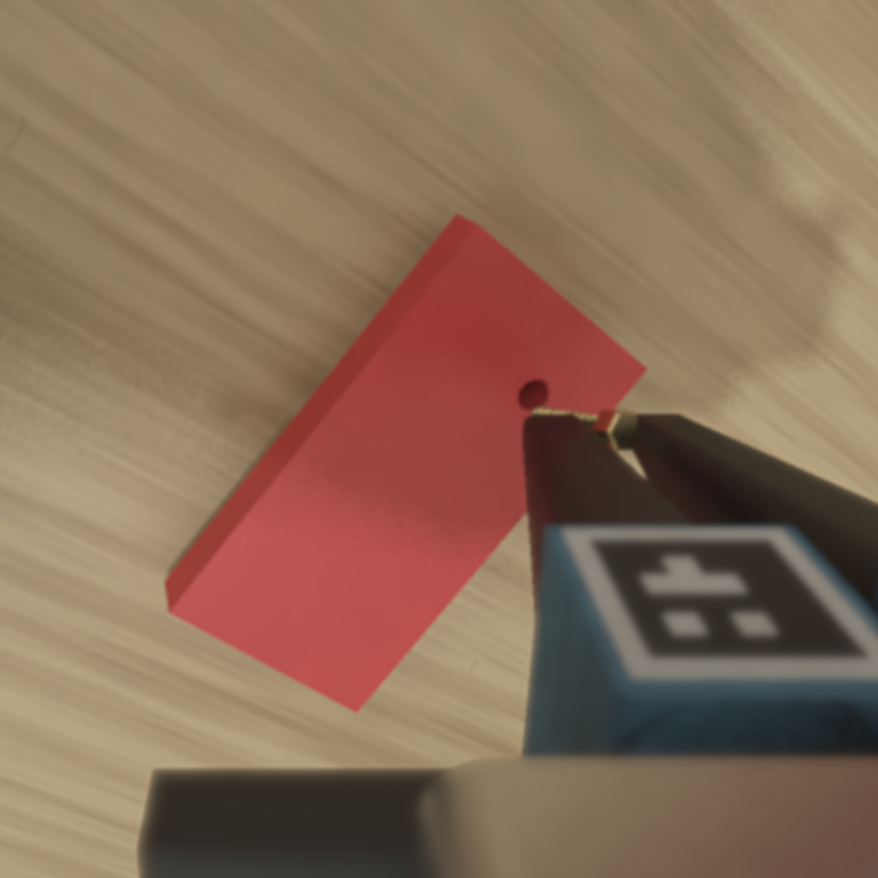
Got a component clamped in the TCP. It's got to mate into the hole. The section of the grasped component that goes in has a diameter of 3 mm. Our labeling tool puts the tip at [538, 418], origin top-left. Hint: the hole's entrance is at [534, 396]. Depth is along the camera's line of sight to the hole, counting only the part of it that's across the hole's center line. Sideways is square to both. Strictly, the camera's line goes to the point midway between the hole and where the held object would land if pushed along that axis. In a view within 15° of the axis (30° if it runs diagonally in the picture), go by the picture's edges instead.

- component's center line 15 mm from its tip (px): [616, 430]
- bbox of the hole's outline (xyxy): [519, 380, 549, 411]
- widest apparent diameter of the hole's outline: 33 px
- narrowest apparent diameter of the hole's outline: 28 px
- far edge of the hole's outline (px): [544, 405]
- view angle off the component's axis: 38 deg
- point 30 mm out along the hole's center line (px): [657, 497]
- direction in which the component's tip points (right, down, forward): [-0.41, -0.03, 0.91]
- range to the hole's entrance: 13.2 cm
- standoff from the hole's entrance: 2 mm
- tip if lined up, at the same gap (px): [542, 402]
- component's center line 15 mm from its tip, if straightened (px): [593, 466]
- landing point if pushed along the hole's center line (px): [530, 411]
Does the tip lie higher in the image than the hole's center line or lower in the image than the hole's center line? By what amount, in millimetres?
lower, 2 mm
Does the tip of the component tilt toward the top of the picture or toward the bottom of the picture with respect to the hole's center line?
down
